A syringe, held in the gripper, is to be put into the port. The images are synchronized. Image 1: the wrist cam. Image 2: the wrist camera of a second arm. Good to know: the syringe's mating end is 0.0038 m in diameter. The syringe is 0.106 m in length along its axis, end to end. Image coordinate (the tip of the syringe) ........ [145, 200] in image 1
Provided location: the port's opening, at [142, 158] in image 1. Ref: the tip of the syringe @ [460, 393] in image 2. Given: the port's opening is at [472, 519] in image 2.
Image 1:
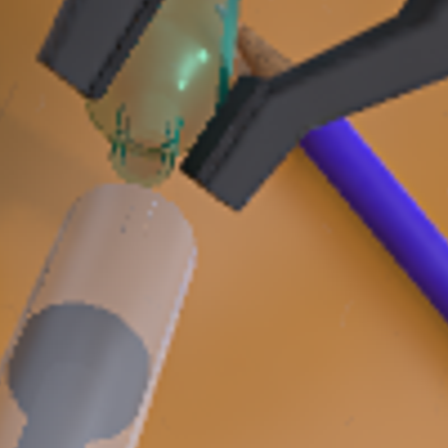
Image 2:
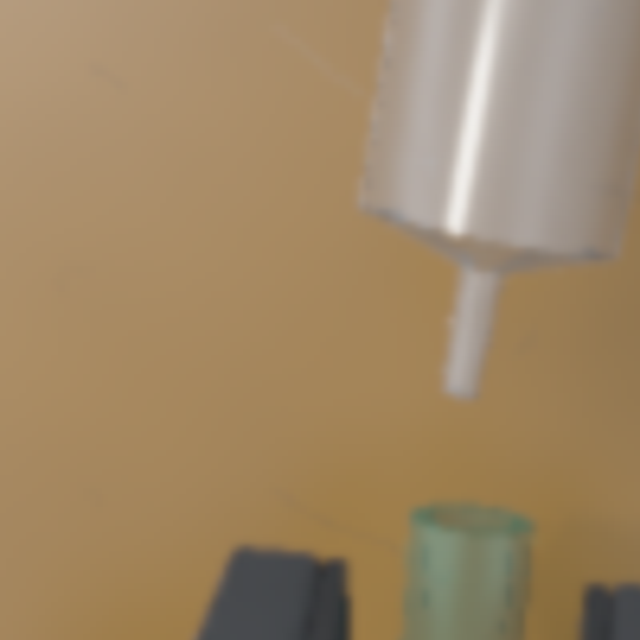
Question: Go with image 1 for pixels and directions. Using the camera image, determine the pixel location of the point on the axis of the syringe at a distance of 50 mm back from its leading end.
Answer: [71, 395]
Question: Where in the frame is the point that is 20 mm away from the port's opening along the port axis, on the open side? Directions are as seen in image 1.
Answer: [129, 227]
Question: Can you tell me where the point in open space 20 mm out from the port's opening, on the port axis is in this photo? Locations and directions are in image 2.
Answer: [491, 286]
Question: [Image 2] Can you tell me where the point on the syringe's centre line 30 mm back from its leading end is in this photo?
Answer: [527, 22]
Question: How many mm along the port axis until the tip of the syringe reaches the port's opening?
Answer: 11 mm
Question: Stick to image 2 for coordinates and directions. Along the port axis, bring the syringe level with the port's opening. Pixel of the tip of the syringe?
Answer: [450, 517]
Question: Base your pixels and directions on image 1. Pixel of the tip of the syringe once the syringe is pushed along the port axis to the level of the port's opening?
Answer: [152, 164]
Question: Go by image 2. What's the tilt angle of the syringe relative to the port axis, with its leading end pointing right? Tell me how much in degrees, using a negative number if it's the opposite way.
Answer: -6
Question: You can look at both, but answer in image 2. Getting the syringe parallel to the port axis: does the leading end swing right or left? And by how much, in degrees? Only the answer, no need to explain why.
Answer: right, 6°
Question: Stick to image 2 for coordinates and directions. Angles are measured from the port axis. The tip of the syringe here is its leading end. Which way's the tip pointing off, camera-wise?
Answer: Toward the camera.
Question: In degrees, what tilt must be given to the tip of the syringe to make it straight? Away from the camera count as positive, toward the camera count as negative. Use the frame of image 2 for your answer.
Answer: +3°
